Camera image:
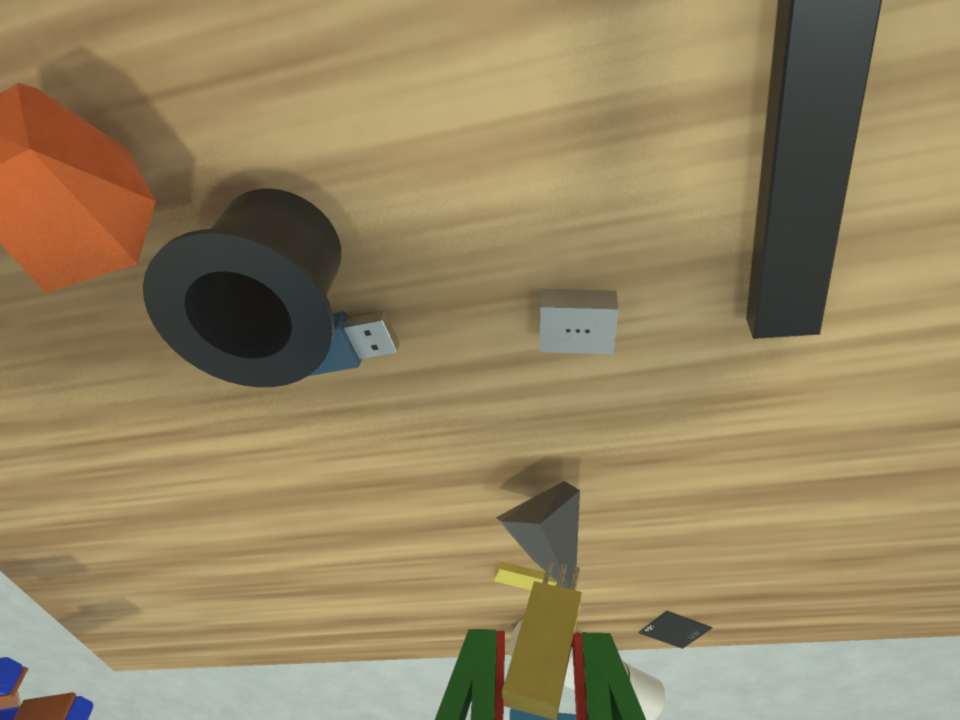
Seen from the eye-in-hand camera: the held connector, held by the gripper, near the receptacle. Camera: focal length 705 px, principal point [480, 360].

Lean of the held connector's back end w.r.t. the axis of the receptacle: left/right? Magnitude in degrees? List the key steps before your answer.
Tip at [563, 565]
20 mm back along its center line: [542, 654]
If it were straight, that would be at [564, 670]
The difference has a component of 21.7 px left
At about 6.15 px/mm, that's 21.7 / 6.15 = 3.5 mm
Its back end leans asin(3.5 / 20) = 10° that way, so its tip points right
Final answer: left, 10 degrees
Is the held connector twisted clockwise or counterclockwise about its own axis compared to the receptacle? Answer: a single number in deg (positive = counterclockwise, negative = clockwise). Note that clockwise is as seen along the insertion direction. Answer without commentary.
-1
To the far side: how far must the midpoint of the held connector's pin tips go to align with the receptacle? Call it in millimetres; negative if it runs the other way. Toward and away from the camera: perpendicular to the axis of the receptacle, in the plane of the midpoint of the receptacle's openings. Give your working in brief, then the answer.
Tip at [563, 565], receptacle at [577, 331]
Gap along the axis ≈ 73.6 mm
Pushed straight in, it lands at [563, 327]
Its miss has a component of 3.9 px to the near side
Scale that way ≈ 2.99 px/mm
Offset = 3.9 / 2.99 = 1.3 mm
Final answer: 1.3
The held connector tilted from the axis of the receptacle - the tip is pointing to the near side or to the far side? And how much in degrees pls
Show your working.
If it were straight, the held connector would be seen about 56° from end-on
It's seen about 46° from end-on
Its back end leans 56 - 46 = 10° to the near side, so its tip points to the far side
Final answer: far side, 10 degrees
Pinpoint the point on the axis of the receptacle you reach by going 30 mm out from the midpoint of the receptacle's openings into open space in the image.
[580, 409]
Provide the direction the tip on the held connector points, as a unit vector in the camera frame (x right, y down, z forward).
[0.28, -0.47, 0.84]
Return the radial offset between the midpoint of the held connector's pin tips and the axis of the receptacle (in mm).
4.0 mm
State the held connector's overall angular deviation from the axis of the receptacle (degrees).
15 degrees
